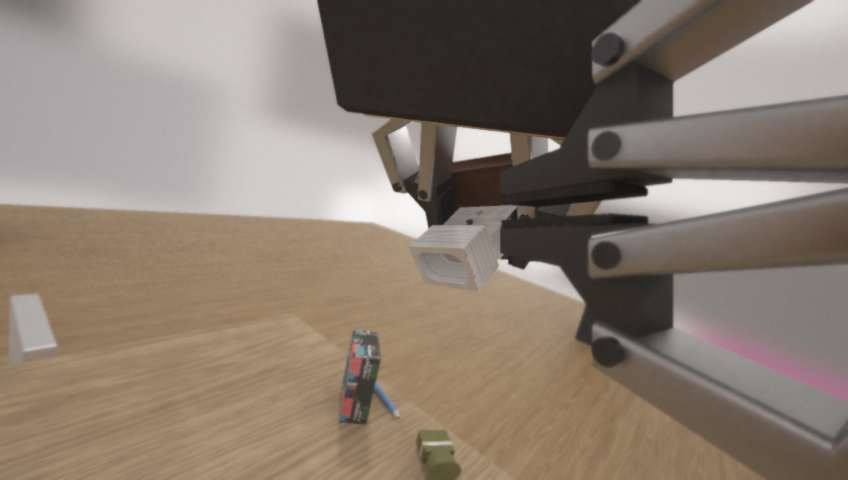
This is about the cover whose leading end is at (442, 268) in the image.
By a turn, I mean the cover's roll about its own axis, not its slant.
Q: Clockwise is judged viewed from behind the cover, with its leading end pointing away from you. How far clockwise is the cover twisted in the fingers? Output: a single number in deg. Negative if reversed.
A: +18
